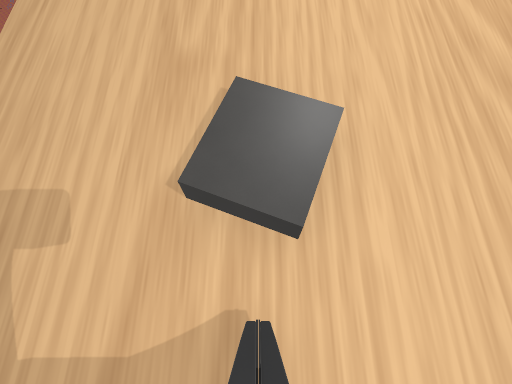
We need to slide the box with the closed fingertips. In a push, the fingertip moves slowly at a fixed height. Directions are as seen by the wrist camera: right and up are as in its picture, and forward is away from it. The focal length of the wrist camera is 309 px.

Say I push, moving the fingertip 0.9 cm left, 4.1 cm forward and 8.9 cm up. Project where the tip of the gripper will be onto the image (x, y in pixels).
[242, 159]

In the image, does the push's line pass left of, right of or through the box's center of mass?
Left of it

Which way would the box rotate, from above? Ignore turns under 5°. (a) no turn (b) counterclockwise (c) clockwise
c

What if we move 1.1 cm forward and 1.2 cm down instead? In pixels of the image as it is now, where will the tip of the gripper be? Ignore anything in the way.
[258, 347]

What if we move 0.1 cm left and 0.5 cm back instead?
[256, 338]

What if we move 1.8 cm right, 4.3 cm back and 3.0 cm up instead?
[312, 303]
